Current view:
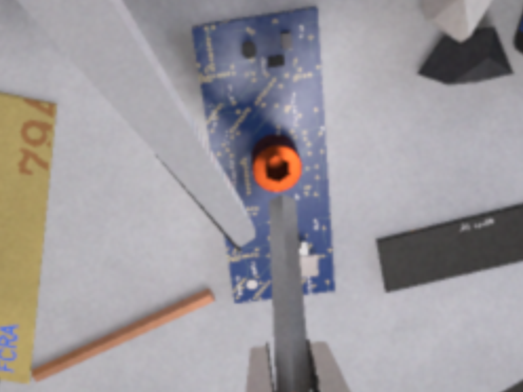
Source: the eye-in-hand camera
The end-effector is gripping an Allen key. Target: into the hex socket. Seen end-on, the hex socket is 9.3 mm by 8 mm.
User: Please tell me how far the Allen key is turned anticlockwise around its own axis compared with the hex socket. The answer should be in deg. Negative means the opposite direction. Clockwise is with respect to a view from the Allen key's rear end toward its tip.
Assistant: -3
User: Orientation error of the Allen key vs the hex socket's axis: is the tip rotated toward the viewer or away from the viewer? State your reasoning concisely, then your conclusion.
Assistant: If it were straight, the Allen key would be seen about 26° from end-on
It's seen about 36° from end-on
Its rear end leans 36 - 26 = 10° away from the viewer, so its tip points toward the viewer
Answer: Toward
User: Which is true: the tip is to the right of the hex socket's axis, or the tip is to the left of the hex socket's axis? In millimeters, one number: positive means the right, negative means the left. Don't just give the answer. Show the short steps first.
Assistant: Tip at (282, 205), hex socket at (277, 169)
Gap along the axis ≈ 23.3 mm
Pushed straight in, it lands at (275, 173)
Its miss has a component of 2.6 px to the left
Scale that way ≈ 3.16 px/mm
Offset = 2.6 / 3.16 = 0.8 mm
Answer: -0.8
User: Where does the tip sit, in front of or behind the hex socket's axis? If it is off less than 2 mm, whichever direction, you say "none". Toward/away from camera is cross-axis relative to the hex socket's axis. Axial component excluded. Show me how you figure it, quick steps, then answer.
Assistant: Tip at (282, 205), hex socket at (277, 169)
Gap along the axis ≈ 23.3 mm
Pushed straight in, it lands at (275, 173)
Its miss has a component of 3.2 px away from the viewer
Scale that way ≈ 2.9 px/mm
Offset = 3.2 / 2.9 = 1.1 mm
Answer: none
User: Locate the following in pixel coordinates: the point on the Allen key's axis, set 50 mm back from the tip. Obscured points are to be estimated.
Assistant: (289, 329)
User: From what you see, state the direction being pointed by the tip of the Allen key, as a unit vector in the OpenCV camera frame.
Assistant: [0.04, -0.68, 0.73]
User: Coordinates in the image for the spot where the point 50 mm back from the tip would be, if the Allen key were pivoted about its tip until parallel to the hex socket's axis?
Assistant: (302, 300)
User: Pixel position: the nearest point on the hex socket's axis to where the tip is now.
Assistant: (284, 201)
